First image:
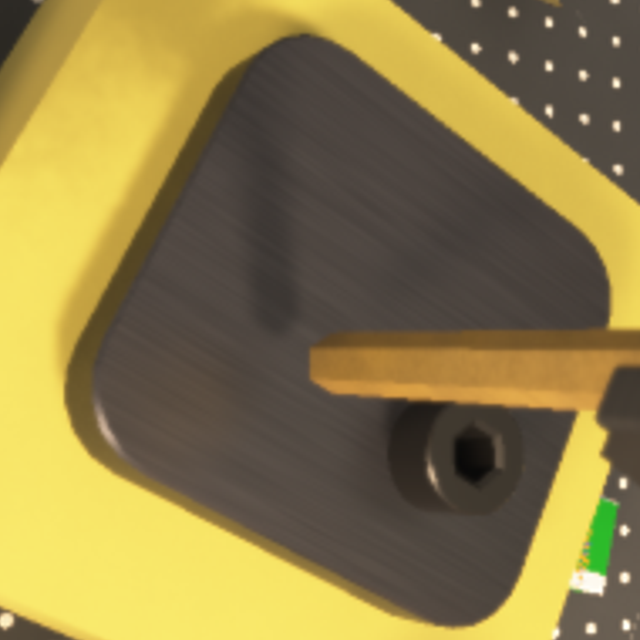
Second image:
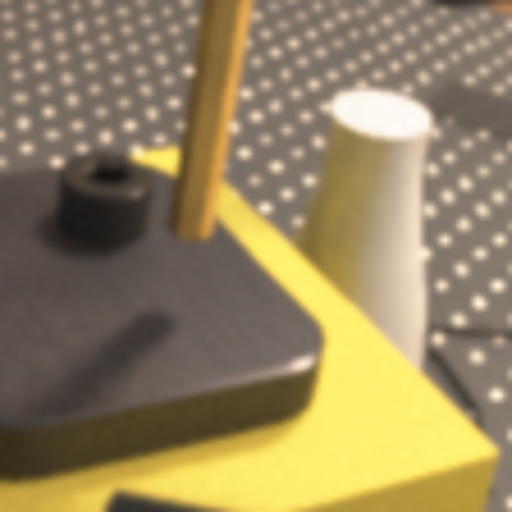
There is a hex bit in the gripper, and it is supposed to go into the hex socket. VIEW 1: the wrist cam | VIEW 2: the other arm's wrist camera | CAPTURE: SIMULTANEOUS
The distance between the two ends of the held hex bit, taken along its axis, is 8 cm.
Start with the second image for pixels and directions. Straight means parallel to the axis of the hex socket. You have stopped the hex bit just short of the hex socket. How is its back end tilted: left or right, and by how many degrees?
Right, 3°

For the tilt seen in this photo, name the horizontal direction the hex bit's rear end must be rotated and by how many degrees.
Left, 3°

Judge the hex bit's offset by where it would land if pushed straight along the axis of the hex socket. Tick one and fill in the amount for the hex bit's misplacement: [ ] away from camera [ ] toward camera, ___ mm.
Toward camera, 23.1 mm

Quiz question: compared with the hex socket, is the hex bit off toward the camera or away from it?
Toward it

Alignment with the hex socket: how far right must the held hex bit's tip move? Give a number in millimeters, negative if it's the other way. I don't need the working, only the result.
-14.5

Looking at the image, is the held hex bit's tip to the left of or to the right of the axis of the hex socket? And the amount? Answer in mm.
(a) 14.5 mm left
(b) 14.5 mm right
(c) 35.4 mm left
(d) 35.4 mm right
b

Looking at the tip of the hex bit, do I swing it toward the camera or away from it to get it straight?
Away

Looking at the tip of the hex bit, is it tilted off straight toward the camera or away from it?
Toward

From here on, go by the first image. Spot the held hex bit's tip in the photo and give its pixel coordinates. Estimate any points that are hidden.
(330,362)

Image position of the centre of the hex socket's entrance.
(478,453)

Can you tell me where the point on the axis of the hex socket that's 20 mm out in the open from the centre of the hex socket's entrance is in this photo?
(578,452)

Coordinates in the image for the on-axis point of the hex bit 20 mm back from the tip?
(422,365)

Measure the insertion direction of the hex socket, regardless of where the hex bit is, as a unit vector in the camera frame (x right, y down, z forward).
[-0.57, 0.11, 0.81]

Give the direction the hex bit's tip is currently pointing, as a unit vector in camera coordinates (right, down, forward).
[-0.57, 0.03, 0.82]

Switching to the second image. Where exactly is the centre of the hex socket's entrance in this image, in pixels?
(106,172)

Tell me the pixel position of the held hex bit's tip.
(188,232)

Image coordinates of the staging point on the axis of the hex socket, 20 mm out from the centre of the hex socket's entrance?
(116,67)

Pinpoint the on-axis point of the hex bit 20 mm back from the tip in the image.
(208,117)

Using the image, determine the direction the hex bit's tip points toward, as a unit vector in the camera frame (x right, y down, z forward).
[-0.10, 0.91, 0.41]

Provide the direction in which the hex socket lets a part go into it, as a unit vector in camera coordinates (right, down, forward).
[-0.04, 0.88, 0.47]

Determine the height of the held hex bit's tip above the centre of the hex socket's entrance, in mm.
3.3

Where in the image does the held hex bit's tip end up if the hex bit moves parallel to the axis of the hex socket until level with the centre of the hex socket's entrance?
(186,250)

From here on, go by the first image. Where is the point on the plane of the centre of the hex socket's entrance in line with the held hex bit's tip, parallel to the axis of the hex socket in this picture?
(317,364)

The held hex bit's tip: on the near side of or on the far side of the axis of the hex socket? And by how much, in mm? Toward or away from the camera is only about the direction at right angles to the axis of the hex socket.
24.1 mm to the near side

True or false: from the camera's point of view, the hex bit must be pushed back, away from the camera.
True
